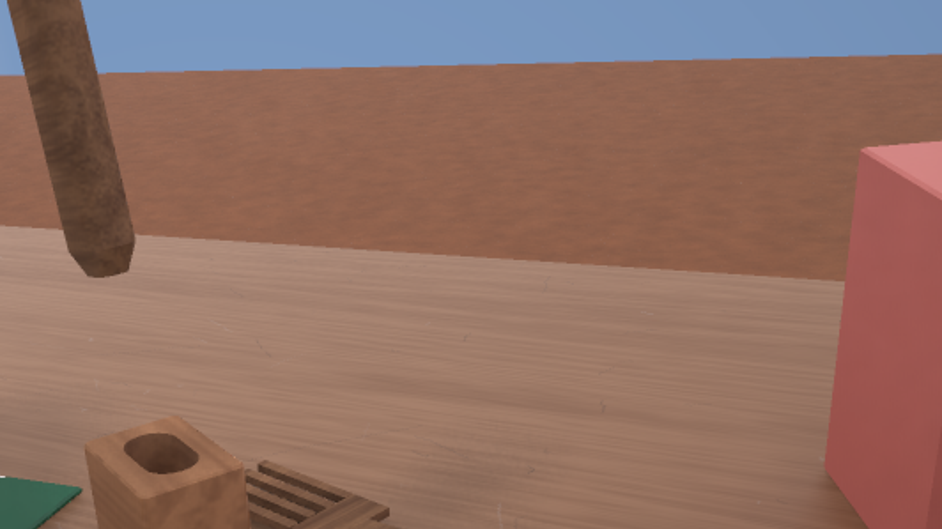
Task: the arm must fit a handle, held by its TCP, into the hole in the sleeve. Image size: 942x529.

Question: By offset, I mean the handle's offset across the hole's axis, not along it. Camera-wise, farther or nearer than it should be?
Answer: Nearer
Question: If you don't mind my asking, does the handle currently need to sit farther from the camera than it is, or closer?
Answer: farther
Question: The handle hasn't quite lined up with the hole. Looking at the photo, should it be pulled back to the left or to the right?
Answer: It should be pulled back to the right.
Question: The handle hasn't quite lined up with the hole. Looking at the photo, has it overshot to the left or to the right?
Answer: It has overshot to the left.
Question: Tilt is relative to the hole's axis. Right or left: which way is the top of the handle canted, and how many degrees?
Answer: Left, 5 degrees
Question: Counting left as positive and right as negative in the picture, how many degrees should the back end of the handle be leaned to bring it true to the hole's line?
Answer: -5°
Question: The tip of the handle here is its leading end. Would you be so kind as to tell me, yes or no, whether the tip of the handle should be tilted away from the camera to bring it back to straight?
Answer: Yes
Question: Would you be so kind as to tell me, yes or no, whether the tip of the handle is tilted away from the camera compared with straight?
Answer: No
